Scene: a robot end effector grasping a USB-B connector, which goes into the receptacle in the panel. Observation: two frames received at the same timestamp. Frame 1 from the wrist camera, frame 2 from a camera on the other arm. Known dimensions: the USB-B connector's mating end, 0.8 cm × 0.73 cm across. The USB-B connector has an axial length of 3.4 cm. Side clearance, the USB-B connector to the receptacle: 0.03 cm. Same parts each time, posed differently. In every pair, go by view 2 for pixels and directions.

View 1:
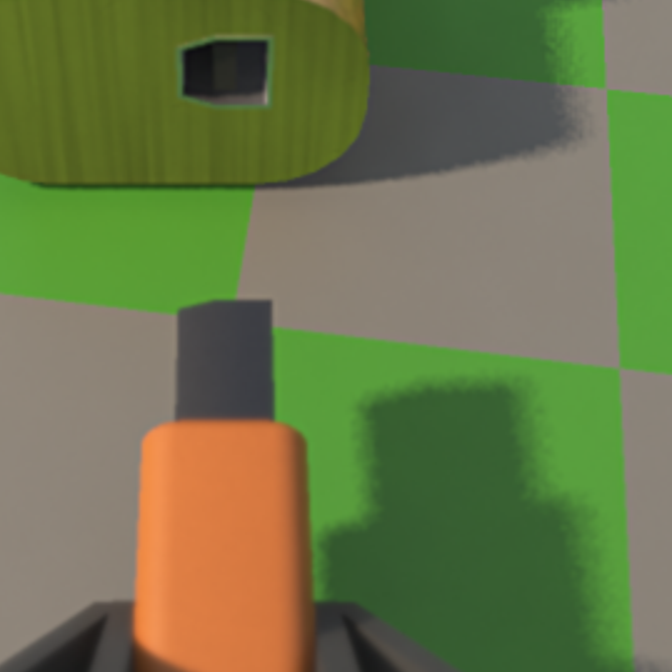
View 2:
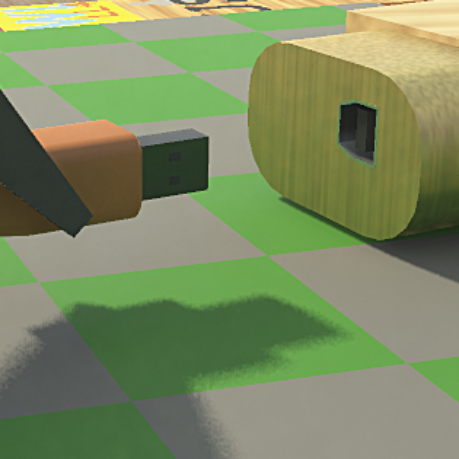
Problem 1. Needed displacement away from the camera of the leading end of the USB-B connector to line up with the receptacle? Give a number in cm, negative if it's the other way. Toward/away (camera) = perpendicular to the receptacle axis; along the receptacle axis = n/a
0.0
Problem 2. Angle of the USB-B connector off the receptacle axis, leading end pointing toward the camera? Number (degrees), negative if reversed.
0
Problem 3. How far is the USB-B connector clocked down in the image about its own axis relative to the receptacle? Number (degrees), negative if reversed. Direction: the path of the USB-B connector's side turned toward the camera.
0
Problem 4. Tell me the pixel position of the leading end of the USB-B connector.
[195, 156]
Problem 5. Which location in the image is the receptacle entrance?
[357, 130]

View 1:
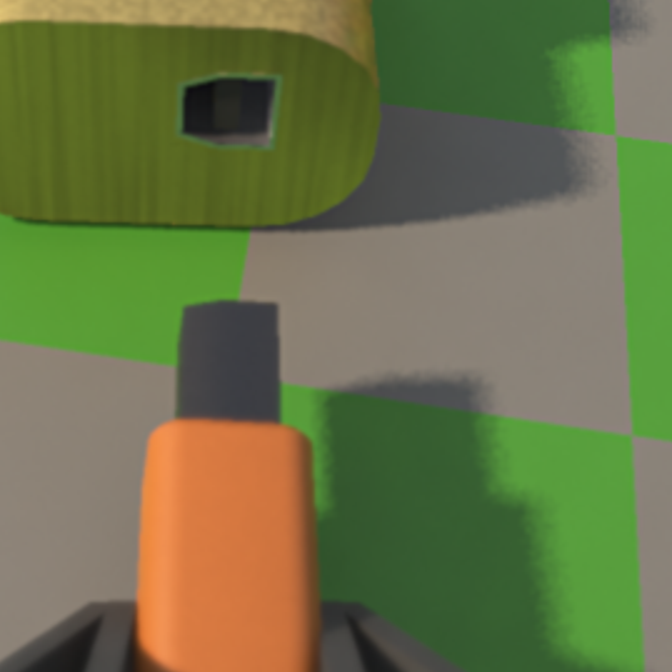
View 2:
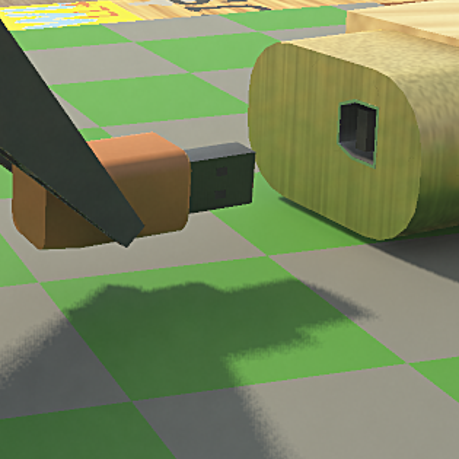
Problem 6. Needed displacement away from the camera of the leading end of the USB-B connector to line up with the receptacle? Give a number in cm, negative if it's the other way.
-0.1
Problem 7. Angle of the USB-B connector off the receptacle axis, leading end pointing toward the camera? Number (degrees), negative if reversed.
0
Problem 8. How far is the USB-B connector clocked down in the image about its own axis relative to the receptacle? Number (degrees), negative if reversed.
+3
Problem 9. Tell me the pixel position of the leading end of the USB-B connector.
[240, 168]
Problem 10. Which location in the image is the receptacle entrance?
[357, 130]

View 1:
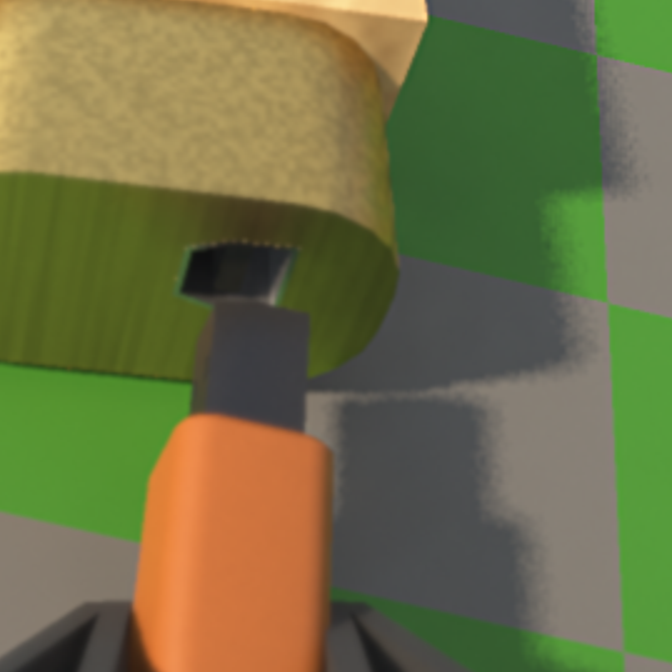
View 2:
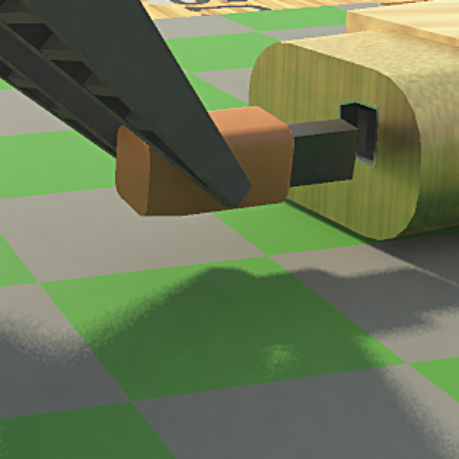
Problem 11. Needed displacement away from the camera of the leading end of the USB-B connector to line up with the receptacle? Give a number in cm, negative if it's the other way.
+0.1
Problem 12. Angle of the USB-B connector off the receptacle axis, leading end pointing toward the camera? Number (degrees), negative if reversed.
+4
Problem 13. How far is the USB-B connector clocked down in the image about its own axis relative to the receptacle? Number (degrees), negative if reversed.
+6
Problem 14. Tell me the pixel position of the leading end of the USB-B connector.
[342, 145]
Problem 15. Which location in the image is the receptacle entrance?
[357, 130]

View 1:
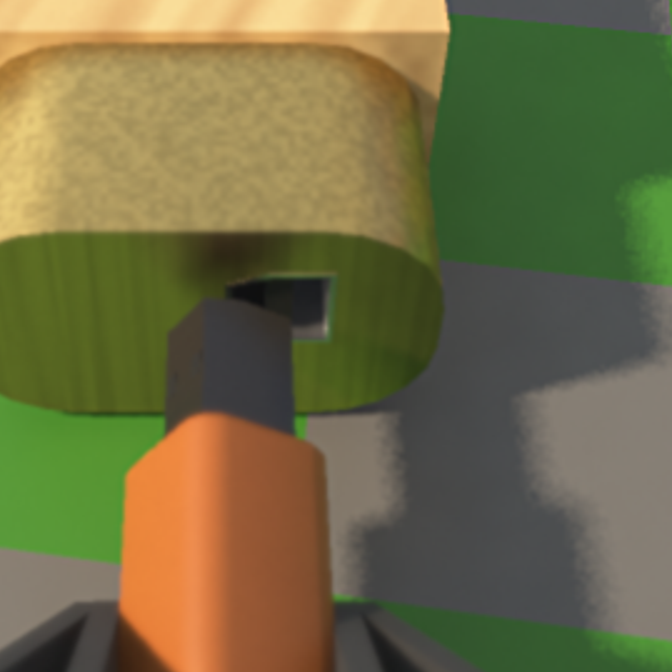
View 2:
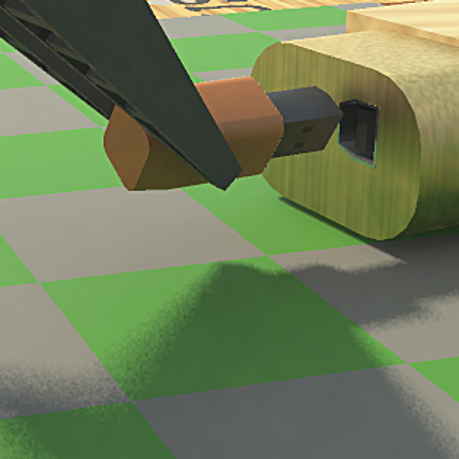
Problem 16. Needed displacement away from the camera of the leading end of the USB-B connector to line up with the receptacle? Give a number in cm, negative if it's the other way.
-0.4
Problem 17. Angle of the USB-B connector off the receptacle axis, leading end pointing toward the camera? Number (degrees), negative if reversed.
0
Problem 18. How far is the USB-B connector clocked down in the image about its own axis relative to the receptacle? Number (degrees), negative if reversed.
+32
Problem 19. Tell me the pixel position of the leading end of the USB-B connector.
[322, 115]
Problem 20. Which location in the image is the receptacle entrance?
[357, 130]
